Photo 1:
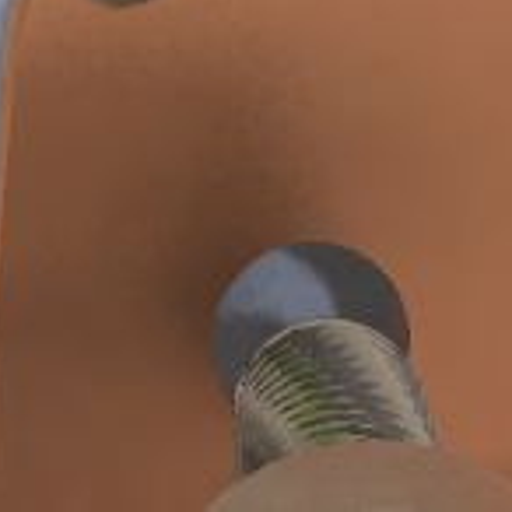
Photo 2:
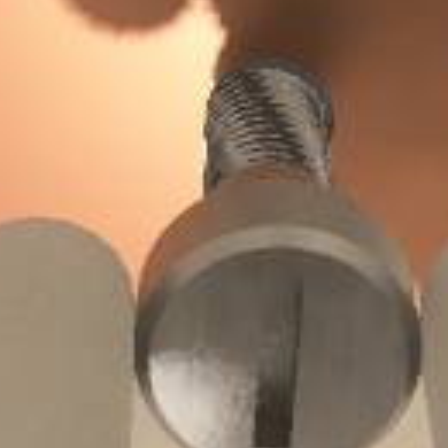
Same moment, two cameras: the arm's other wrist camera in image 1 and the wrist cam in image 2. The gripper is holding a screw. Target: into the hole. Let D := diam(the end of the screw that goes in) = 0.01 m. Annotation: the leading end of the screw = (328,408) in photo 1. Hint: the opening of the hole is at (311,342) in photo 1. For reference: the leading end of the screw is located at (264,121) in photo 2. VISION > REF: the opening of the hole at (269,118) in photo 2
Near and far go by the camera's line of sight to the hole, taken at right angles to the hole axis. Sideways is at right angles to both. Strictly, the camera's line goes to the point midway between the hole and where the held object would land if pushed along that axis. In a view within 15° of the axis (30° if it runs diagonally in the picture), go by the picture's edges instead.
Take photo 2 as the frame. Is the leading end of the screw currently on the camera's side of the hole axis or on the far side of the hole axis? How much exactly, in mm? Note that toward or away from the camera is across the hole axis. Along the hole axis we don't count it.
2 mm to the camera's side
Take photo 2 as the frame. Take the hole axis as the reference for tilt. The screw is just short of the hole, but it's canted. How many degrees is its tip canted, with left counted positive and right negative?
+6°
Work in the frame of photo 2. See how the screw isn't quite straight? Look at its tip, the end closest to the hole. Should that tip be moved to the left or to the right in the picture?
Right
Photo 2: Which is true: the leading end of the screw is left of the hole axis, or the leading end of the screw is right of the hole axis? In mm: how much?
0 mm
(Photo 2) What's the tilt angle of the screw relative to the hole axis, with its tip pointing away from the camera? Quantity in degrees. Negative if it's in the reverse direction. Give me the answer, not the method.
1
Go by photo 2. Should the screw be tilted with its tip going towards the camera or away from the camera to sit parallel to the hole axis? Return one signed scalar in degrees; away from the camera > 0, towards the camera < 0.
-1
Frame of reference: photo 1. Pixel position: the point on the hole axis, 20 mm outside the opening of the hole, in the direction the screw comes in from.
(383,485)
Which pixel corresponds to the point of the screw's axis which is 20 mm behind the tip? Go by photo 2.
(270,236)
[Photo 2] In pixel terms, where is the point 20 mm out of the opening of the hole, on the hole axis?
(248,229)
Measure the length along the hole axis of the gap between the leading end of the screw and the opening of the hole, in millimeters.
5
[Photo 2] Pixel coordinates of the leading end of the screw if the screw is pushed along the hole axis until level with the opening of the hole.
(268,97)
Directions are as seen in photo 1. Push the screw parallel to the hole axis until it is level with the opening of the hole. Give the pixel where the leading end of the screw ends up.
(313,377)
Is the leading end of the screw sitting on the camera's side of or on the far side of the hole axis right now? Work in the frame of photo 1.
Far side
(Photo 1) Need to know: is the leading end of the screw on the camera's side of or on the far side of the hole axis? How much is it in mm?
2 mm to the far side
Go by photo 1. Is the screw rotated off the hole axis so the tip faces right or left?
Right
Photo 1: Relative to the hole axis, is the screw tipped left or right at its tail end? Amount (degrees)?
6° left
